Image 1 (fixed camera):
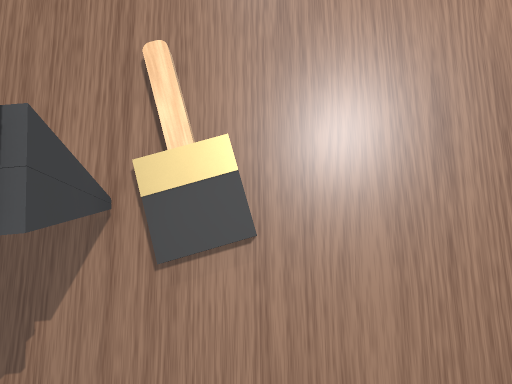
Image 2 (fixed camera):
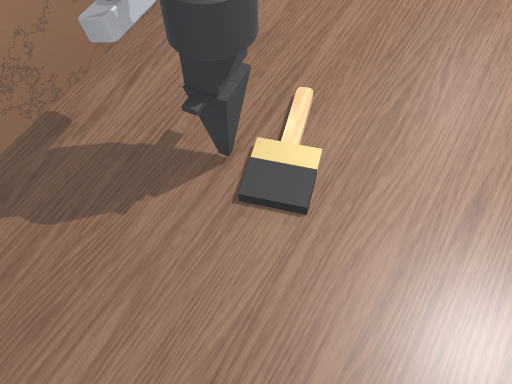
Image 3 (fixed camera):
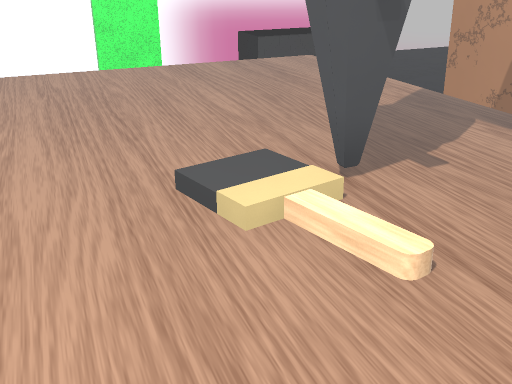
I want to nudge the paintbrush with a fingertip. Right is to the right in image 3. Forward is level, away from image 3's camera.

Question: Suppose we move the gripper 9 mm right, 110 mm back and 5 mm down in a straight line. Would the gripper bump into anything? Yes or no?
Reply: Yes
